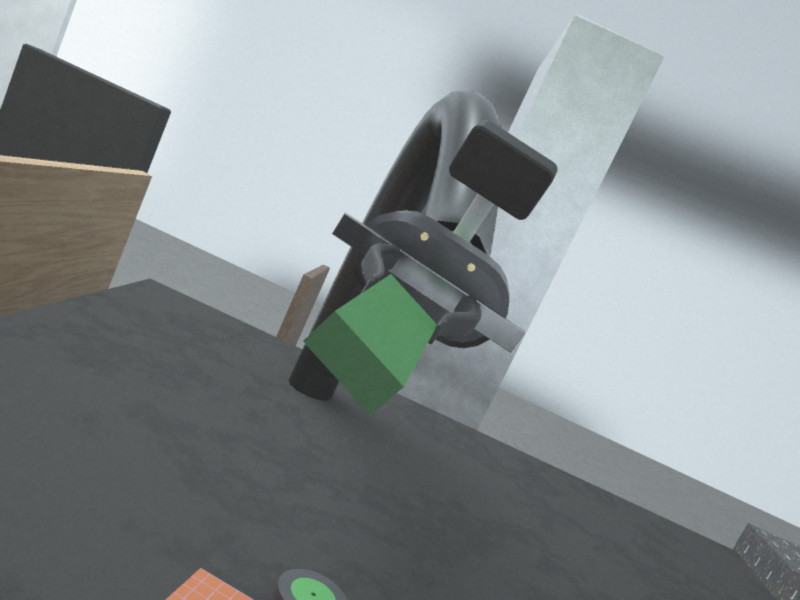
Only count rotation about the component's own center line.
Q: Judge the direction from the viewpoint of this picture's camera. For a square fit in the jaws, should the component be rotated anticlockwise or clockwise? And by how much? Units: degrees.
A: 14 degrees anticlockwise

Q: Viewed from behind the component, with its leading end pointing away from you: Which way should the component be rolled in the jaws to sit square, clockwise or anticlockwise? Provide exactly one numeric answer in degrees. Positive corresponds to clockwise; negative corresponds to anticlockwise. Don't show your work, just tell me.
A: 14

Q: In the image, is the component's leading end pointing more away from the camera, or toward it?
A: Toward

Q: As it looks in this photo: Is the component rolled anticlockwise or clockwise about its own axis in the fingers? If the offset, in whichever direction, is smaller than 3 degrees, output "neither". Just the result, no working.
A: Clockwise
